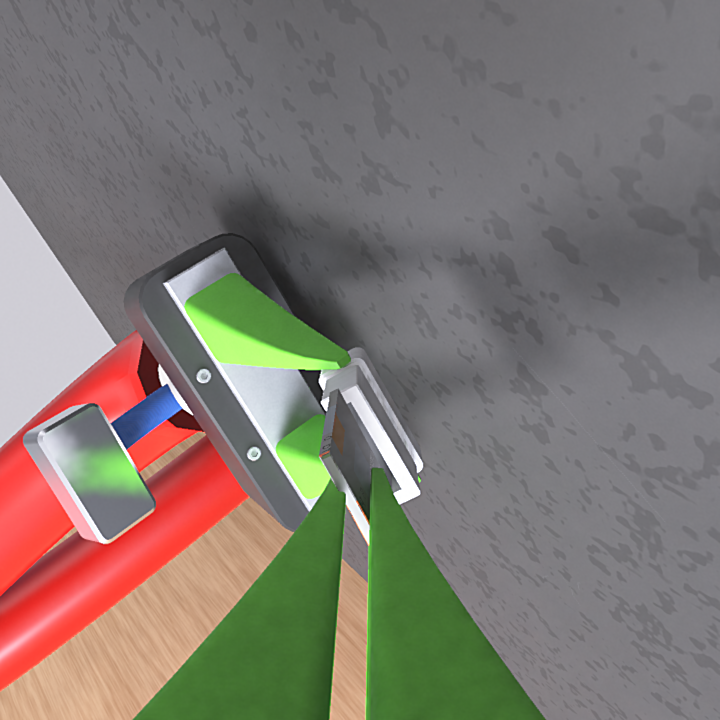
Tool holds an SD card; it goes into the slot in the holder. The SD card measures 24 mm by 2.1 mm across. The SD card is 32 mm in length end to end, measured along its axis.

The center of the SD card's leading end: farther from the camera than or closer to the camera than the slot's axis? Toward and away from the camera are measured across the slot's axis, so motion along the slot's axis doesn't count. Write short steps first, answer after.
Leading end at (359, 435), slot at (371, 449)
Gap along the axis ≈ 3.9 mm
Pushed straight in, it lands at (359, 428)
Its miss has a component of 20.0 px closer to the camera
Scale that way ≈ 4.06 px/mm
Offset = 20.0 / 4.06 = 4.9 mm
Answer: Closer

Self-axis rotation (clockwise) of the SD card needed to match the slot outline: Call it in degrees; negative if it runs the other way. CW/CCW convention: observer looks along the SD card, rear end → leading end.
-2

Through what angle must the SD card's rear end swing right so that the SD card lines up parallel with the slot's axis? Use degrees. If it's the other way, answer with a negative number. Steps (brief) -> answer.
Leading end at (359, 435)
30 mm back along its center line: (355, 504)
If it were straight, that would be at (355, 504)
The difference has a component of 0.0 px left
At about 5.57 px/mm, that's 0.0 / 5.57 = 0.0 mm
Its rear end leans asin(0.0 / 30) = 0° that way
Answer: 0

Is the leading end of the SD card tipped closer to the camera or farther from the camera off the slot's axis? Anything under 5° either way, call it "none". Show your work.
If it were straight, the SD card would be seen about 24° from end-on
It's seen about 24° from end-on
Its rear end leans 24 - 24 = 0°
Answer: none

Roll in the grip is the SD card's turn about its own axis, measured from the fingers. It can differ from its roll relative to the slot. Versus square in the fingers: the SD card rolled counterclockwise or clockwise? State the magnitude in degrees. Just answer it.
30° counterclockwise
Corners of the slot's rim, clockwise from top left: (340, 407), (350, 401), (402, 489), (391, 494)
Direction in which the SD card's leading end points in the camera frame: [0.02, -0.31, 0.95]
